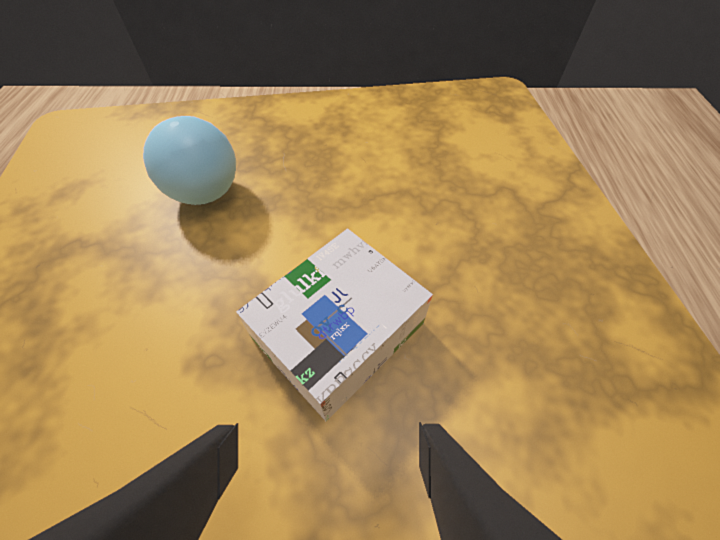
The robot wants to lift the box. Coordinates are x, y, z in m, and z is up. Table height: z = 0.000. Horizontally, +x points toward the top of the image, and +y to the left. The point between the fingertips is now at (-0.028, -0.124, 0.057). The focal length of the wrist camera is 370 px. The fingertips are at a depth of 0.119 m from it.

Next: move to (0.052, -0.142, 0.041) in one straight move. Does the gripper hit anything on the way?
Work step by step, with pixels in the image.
Path of the gripper's tip: (328, 444) to (377, 269)
Height above the table: 0.057 m to 0.041 m
Nothing is in the way.
Answer: No.

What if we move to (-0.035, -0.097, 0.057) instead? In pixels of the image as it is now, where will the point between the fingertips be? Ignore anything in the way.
(241, 471)

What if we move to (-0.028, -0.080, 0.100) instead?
(118, 410)

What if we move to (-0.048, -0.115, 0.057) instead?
(296, 522)

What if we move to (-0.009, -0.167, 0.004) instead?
(430, 421)

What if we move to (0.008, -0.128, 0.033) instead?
(345, 365)

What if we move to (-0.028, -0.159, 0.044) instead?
(431, 451)

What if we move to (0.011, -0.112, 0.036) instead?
(307, 355)
